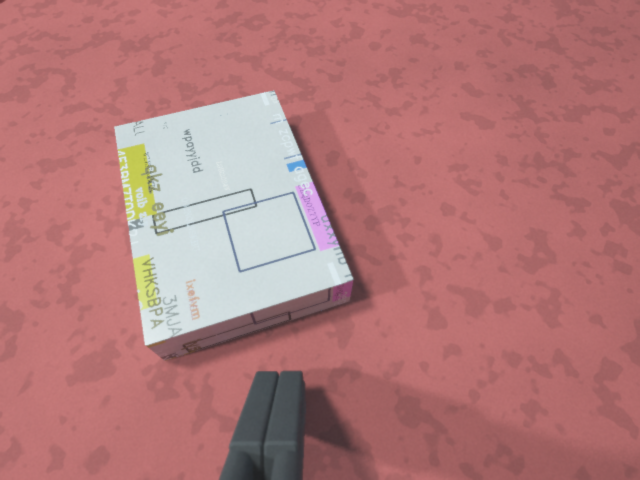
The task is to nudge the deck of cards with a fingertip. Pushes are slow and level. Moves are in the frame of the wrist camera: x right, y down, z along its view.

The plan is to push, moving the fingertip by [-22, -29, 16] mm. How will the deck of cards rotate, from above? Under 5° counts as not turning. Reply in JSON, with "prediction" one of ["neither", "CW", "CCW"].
{"prediction": "CW"}

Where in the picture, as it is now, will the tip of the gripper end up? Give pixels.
[215, 287]

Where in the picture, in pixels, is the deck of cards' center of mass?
[226, 209]
